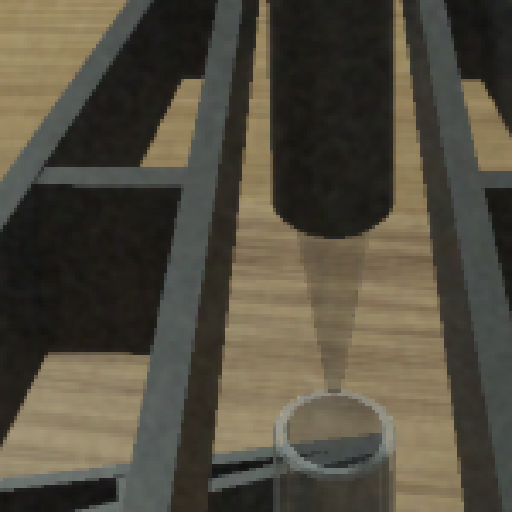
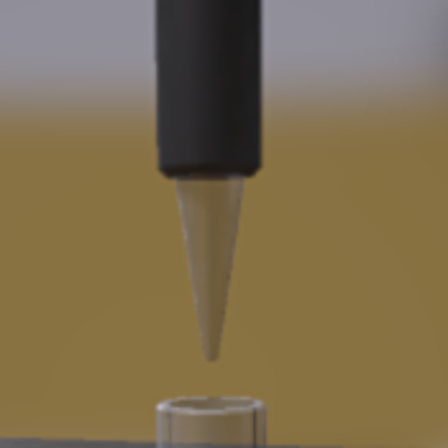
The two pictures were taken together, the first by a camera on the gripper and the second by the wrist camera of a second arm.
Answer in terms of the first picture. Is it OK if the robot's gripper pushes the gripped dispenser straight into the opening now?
Yes. It's lined up and straight, so push it straight in.

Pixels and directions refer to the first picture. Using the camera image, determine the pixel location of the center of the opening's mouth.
(334, 430)

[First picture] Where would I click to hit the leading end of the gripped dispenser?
(334, 388)

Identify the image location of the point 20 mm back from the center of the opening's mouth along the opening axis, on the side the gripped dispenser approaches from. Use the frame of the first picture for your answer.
(333, 265)

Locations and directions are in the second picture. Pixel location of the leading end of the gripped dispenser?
(211, 360)

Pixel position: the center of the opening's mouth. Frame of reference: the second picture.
(211, 403)

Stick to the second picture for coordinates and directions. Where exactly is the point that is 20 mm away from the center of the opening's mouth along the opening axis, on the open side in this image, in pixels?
(210, 234)

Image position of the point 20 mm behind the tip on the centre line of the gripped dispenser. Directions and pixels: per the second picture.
(210, 189)

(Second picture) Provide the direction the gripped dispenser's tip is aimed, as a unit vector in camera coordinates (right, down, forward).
[0.01, 0.99, 0.15]

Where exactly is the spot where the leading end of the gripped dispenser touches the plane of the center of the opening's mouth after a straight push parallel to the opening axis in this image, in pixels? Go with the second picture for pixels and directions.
(211, 403)

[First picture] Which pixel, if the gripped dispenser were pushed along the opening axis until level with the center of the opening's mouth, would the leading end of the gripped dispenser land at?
(334, 430)
